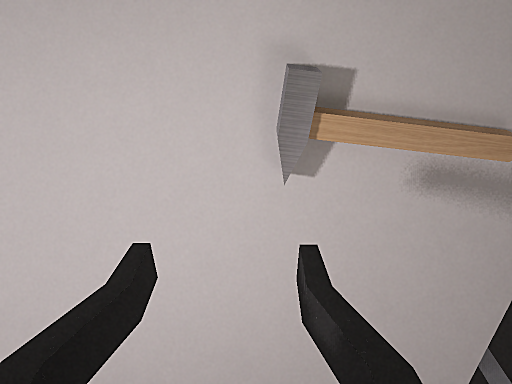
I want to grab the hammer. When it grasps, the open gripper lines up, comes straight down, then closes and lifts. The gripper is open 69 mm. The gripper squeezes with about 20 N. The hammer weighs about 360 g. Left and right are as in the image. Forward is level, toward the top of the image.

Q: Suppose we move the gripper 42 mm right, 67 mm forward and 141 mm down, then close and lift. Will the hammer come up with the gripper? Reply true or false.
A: true
